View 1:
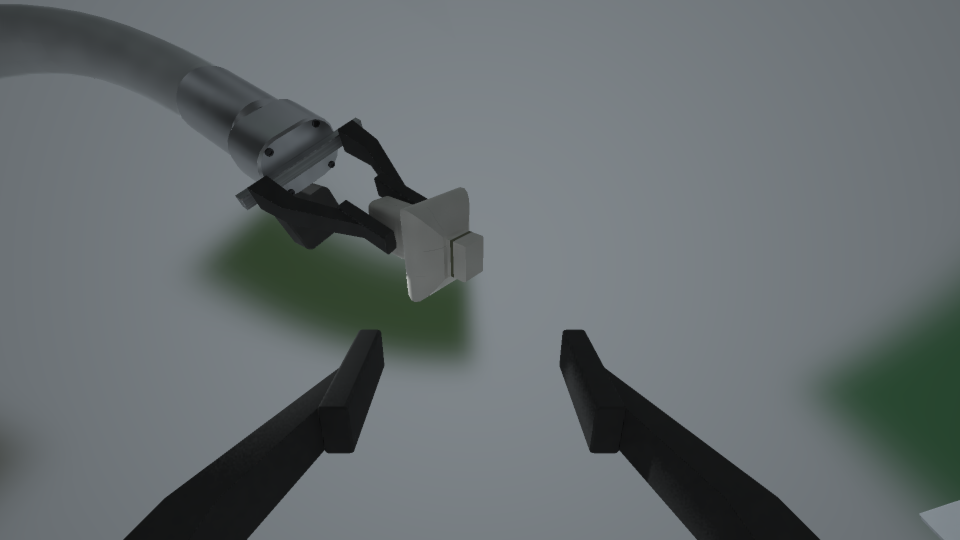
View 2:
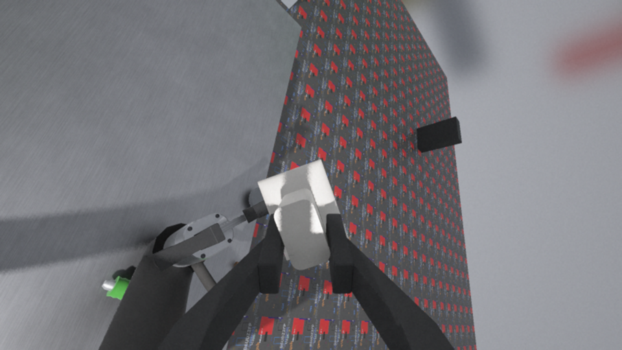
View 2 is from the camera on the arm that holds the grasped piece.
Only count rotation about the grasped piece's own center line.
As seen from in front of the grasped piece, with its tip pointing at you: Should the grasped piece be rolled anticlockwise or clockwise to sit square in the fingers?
anticlockwise
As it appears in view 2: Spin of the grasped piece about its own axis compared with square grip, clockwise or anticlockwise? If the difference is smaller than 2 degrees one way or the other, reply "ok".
anticlockwise
